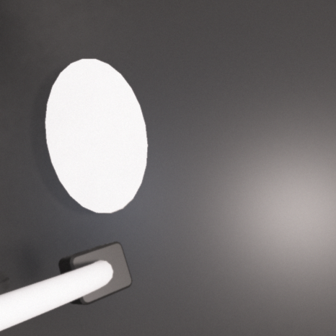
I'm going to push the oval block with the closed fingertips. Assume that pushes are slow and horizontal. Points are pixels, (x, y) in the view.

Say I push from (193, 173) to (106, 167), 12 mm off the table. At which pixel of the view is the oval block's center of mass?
(97, 136)

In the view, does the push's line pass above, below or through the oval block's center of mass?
Below it

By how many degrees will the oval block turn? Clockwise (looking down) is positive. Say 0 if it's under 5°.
19
